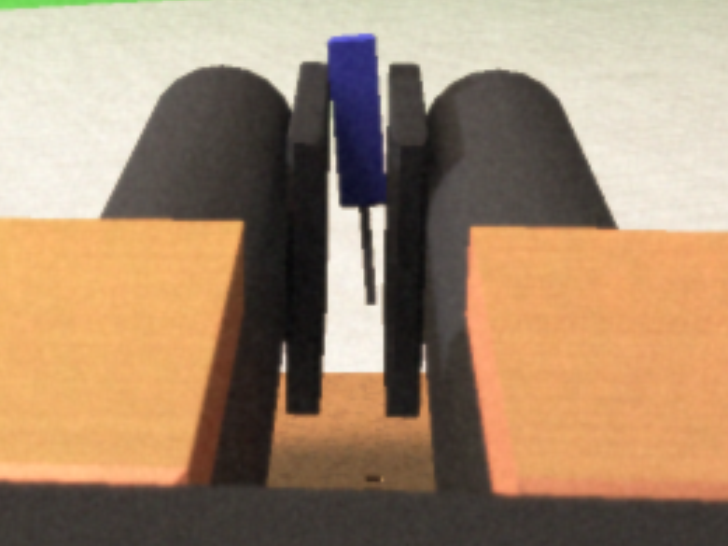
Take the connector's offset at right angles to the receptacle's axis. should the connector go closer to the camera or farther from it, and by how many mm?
closer to the camera, 4.4 mm
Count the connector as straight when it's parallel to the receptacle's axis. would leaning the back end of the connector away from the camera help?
no
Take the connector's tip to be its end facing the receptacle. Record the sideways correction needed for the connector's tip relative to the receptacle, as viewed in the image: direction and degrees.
Left, 3.7°
